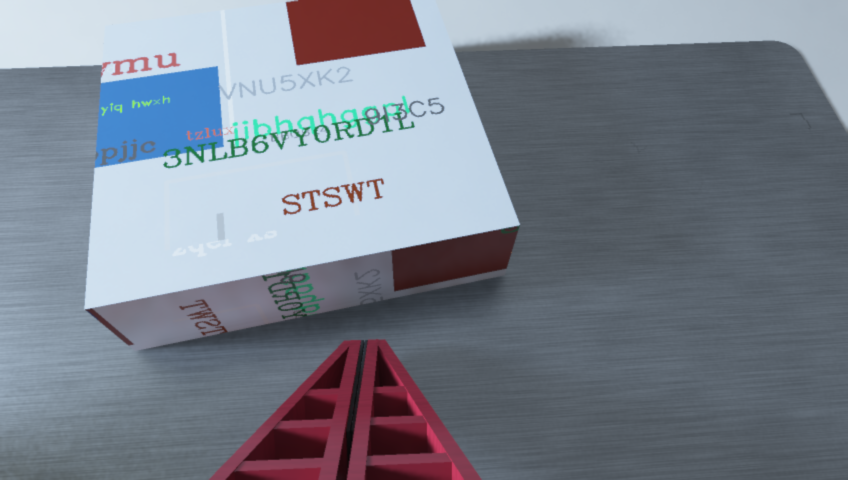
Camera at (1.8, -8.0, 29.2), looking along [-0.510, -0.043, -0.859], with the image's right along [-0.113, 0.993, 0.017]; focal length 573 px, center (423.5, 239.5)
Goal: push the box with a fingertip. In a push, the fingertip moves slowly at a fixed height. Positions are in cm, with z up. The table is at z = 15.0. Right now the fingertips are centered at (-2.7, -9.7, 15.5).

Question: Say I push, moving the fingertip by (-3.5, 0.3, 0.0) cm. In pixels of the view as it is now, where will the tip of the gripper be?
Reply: (396, 241)

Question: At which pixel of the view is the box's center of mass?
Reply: (298, 146)

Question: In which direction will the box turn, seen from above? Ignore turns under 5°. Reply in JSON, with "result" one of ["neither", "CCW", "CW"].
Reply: {"result": "CCW"}
